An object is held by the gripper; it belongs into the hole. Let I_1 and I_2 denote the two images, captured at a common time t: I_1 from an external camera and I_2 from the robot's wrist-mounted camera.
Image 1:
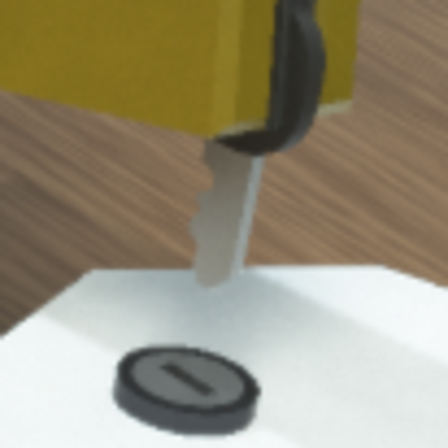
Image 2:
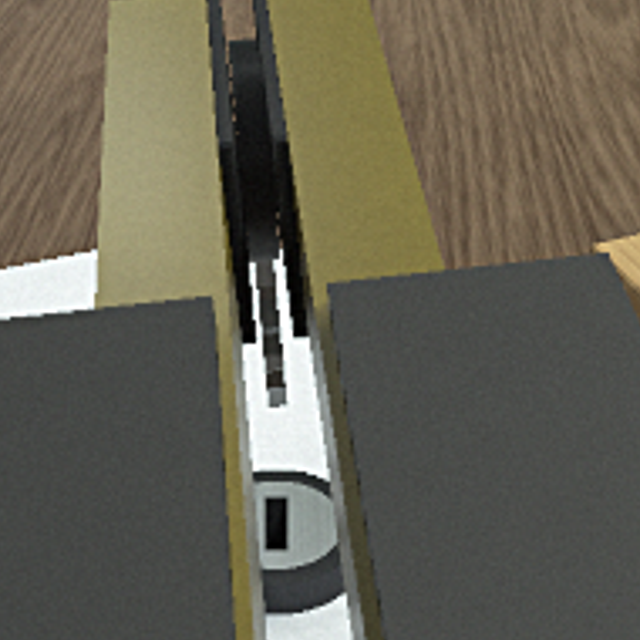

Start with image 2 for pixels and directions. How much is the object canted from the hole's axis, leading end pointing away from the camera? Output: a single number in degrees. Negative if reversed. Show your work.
If it were straight, the object would be seen about 58° from end-on
It's seen about 54° from end-on
Its back end leans 58 - 54 = 4° towards the camera, so its leading end points away from the camera
So: 4

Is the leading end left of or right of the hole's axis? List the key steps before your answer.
Leading end at [277, 399], hole at [276, 523]
Gap along the axis ≈ 13.9 mm
Pushed straight in, it lands at [282, 520]
Its miss has a component of 6.0 px right
Scale that way ≈ 9.35 px/mm
Offset = 6.0 / 9.35 = 0.6 mm
So: right

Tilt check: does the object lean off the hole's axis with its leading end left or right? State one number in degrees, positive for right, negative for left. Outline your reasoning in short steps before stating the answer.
Leading end at [277, 399]
30 mm back along its center line: [252, 137]
If it were straight, that would be at [266, 129]
The difference has a component of 14.4 px left
At about 9.78 px/mm, that's 14.4 / 9.78 = 1.5 mm
Its back end leans asin(1.5 / 30) = 3° that way, so its leading end points right
So: 3

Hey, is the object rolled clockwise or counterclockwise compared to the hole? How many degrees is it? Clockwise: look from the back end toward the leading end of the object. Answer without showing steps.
4 deg counterclockwise
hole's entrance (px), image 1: [188, 379]
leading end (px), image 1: [207, 284]
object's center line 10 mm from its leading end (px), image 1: [222, 210]
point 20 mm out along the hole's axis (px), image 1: [217, 238]
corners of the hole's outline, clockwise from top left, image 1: [158, 366], [172, 362], [218, 392], [203, 396]
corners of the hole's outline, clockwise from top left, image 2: [265, 497], [288, 497], [288, 551], [263, 551]
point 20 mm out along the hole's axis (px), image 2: [269, 349]
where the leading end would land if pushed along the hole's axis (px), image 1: [187, 382]
